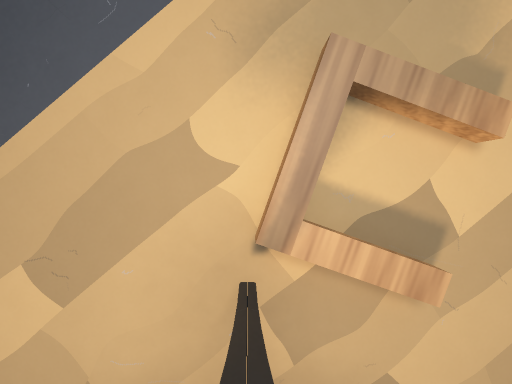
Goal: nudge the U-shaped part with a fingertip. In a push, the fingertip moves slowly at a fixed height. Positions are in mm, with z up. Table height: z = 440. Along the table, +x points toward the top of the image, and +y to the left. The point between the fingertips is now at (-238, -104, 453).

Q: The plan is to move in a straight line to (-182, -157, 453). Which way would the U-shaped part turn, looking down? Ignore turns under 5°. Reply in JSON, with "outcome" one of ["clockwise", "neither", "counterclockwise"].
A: {"outcome": "neither"}
